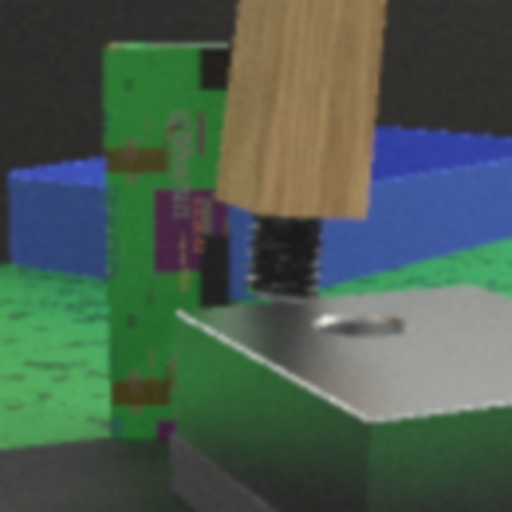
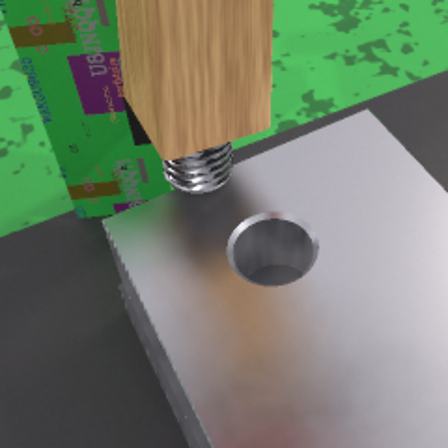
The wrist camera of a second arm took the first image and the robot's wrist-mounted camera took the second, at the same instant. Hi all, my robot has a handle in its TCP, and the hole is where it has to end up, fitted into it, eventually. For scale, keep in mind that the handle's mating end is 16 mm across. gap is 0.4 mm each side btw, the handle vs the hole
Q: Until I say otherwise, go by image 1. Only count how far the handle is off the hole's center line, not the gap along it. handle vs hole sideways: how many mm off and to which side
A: 16 mm, left
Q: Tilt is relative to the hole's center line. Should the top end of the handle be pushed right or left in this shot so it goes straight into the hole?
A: Left.
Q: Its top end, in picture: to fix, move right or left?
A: left
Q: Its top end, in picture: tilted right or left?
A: right
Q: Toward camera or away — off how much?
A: 22 mm away from the camera.
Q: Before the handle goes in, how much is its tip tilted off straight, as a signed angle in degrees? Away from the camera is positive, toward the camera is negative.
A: -2.0°
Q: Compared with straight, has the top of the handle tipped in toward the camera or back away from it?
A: It has tipped 2.0 degrees back away from the camera.
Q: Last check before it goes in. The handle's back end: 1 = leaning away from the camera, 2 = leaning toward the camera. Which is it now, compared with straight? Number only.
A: 1
